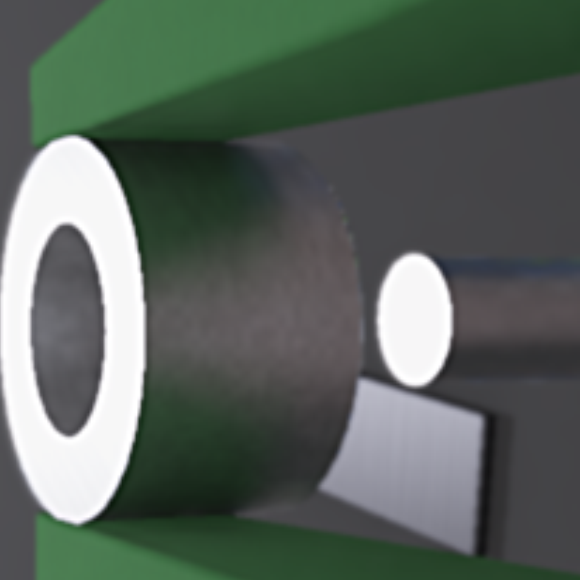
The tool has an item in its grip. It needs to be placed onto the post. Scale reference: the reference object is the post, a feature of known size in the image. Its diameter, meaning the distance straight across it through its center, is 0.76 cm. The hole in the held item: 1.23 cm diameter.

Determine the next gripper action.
It's lined up and straight, so push it straight on.
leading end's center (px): (270,327)
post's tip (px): (414,320)
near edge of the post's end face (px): (449,319)
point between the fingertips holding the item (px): (102,329)
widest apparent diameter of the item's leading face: 369 px
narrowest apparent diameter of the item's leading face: 172 px
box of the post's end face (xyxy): [380, 257, 449, 383]
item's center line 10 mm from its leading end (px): (112,329)
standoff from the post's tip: 9 mm
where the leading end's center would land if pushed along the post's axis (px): (407,326)
